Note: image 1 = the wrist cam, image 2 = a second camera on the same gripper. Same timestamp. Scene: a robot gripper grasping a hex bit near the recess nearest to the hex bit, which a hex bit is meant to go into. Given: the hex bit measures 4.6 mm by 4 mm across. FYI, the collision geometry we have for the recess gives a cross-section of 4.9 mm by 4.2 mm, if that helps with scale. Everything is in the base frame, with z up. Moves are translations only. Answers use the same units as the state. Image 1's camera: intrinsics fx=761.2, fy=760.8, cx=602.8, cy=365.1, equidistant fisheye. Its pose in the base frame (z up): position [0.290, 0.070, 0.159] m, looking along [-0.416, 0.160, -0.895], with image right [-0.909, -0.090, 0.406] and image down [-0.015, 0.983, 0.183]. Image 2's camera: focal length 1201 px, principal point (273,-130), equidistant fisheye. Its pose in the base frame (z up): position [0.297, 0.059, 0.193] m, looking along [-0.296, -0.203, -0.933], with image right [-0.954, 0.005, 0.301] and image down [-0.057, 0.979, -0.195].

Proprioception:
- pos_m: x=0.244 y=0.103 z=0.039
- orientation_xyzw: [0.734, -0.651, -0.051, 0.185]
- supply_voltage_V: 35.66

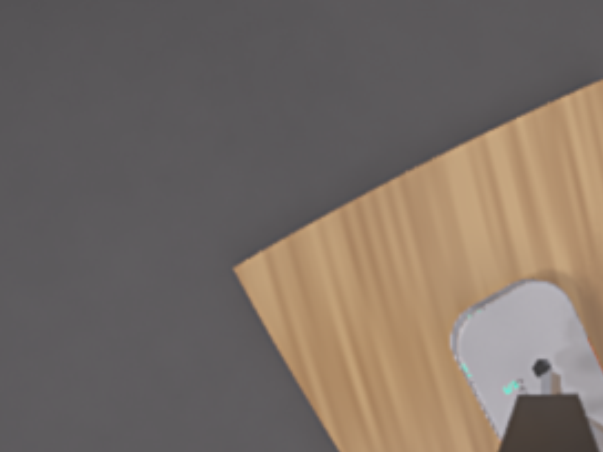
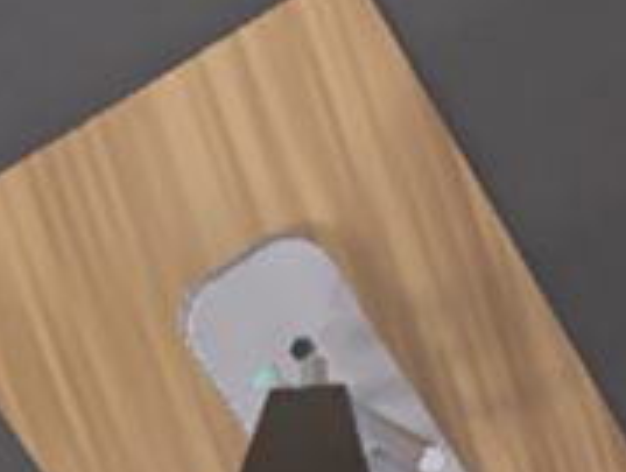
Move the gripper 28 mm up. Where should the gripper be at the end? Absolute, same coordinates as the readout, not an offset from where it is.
x=0.244 y=0.103 z=0.067
